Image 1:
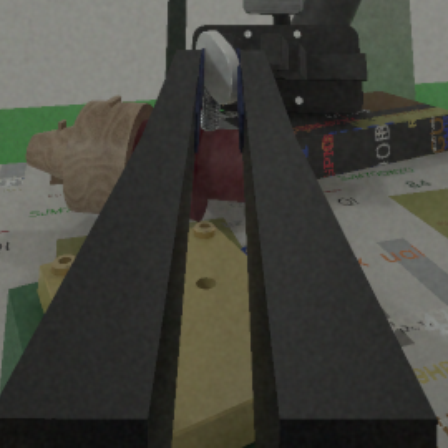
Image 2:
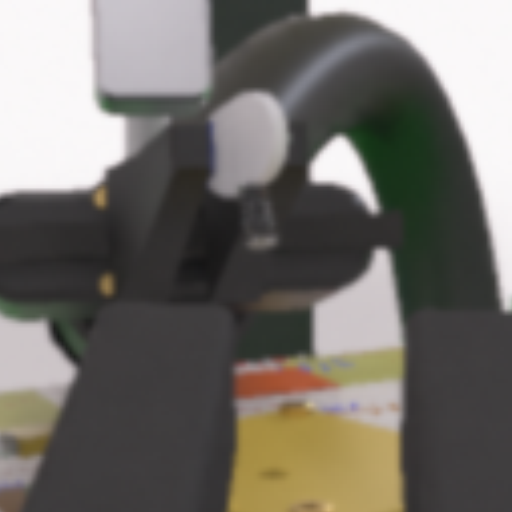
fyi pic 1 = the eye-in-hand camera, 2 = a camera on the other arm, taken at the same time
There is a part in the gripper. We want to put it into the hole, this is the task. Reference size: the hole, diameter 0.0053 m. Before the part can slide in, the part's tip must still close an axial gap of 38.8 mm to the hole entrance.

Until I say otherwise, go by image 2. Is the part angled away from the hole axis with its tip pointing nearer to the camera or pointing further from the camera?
Nearer

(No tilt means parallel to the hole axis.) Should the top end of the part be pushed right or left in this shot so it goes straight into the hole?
Right.

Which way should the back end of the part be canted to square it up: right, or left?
It should be canted right.

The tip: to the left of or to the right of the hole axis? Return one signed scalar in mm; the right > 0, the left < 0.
-0.8

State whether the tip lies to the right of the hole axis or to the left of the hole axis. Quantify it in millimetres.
0.8 mm left

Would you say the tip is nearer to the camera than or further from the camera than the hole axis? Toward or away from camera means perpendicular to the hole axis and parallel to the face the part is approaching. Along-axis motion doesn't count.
Further

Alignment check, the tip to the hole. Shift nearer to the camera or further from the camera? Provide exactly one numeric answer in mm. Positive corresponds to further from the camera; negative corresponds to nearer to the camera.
-4.4
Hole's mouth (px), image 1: (206, 283)
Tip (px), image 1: (209, 125)
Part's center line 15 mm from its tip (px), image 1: (215, 74)
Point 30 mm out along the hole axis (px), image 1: (208, 156)
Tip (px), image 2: (262, 244)
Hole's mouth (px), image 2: (272, 474)
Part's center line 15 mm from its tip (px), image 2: (246, 158)
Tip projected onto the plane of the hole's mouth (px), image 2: (268, 467)
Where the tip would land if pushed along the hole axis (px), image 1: (206, 293)
